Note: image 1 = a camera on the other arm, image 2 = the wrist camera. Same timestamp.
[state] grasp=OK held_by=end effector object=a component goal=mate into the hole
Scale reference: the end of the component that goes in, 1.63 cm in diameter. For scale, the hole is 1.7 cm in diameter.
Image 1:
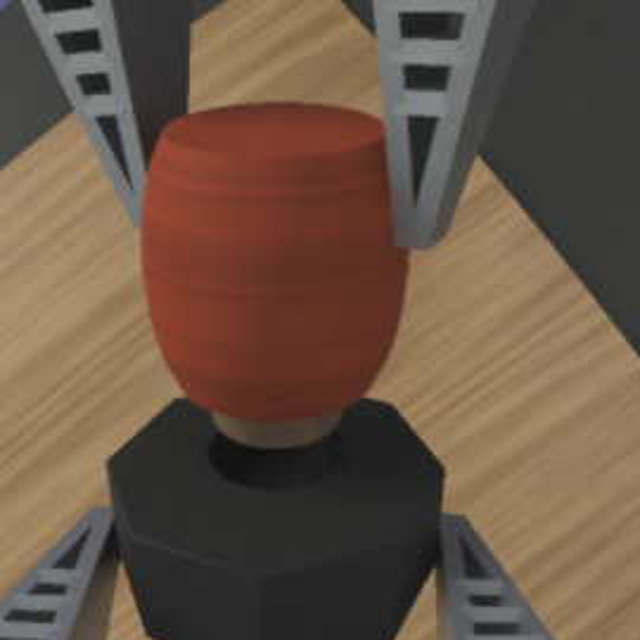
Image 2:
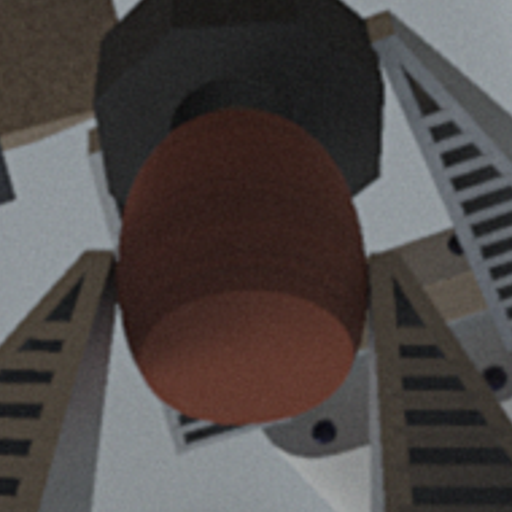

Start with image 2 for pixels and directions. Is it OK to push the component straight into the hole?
Yes. It's lined up and straight, so guide it straight in.
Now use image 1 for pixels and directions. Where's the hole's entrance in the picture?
x=276, y=449
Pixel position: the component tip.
x=277, y=413
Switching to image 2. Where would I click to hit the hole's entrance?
x=234, y=128
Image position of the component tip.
x=236, y=151
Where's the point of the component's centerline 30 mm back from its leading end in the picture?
x=244, y=321
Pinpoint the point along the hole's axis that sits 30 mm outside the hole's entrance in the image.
x=242, y=289
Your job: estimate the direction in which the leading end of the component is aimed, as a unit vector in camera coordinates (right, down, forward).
[-0.10, -0.74, 0.66]
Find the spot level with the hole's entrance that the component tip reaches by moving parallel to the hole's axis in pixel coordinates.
x=235, y=127
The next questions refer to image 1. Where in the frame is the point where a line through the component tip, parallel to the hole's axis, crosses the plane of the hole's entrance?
x=278, y=448
